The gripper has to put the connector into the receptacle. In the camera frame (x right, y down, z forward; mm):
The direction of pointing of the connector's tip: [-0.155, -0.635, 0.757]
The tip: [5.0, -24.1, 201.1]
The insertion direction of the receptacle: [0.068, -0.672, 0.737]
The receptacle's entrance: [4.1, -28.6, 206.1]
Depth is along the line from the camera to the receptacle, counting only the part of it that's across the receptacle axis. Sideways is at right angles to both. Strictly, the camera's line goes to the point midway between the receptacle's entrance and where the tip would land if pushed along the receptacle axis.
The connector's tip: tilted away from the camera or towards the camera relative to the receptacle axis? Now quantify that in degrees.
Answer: 3° away

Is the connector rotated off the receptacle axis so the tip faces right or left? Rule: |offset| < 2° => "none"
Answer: Left

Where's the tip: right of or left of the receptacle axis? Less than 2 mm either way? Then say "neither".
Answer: neither
